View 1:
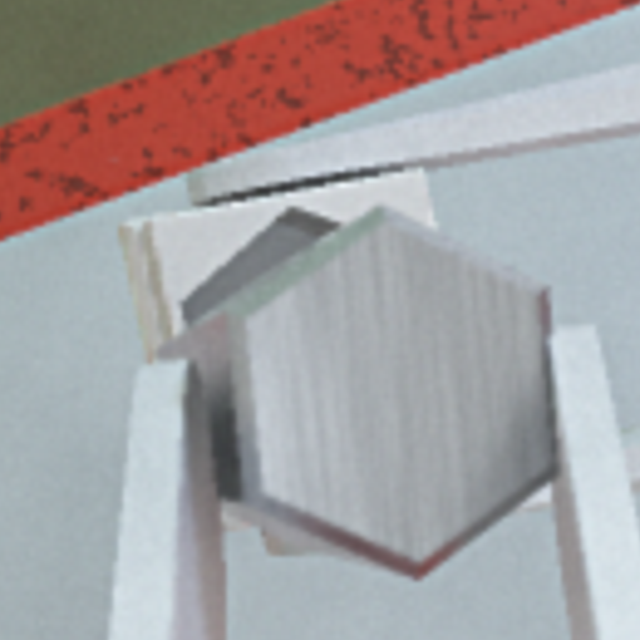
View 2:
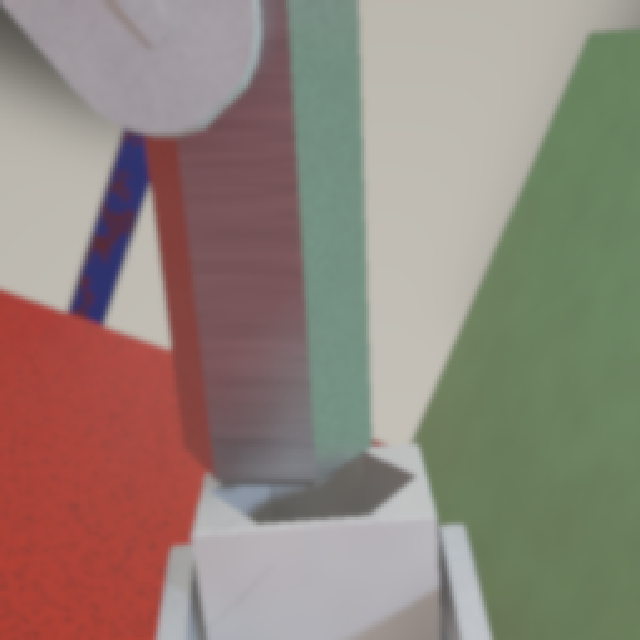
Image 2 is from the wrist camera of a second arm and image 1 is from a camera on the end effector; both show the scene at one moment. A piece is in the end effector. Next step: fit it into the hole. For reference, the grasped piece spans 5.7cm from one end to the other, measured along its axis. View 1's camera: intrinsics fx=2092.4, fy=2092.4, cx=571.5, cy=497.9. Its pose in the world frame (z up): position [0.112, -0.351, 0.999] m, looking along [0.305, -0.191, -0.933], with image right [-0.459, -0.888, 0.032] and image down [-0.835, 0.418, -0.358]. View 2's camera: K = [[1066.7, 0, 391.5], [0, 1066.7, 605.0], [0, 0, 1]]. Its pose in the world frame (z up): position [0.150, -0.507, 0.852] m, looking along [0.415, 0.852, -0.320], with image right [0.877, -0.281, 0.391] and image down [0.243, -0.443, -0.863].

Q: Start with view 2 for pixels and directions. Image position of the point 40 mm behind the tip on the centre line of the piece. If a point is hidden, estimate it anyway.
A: [253, 141]

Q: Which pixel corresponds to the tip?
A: [278, 454]

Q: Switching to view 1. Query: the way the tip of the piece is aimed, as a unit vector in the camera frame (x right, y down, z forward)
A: [-0.28, -0.02, 0.96]

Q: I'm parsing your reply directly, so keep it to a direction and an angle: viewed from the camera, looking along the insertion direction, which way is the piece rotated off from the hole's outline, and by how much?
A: clockwise 6°

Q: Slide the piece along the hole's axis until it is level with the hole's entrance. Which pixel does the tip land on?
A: [279, 407]

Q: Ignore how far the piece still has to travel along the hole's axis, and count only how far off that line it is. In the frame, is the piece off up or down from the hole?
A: down

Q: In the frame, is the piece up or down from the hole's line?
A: It's down from the line in the frame.

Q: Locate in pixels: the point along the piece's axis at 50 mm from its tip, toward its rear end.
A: [383, 395]

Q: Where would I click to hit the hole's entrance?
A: [321, 350]

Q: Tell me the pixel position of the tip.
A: [282, 408]

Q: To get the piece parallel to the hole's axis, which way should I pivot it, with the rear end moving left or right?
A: left

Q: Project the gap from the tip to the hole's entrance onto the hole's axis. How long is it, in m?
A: 0.003 m

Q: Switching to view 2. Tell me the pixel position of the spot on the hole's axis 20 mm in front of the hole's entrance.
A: [299, 336]

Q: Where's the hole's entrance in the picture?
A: [313, 484]

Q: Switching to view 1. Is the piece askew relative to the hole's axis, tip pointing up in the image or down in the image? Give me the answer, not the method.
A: down

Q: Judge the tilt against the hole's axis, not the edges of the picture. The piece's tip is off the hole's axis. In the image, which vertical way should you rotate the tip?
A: Up

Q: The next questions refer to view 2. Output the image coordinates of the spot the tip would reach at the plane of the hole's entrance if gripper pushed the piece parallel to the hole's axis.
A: [280, 473]

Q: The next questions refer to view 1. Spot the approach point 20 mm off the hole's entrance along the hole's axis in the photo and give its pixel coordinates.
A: [349, 348]
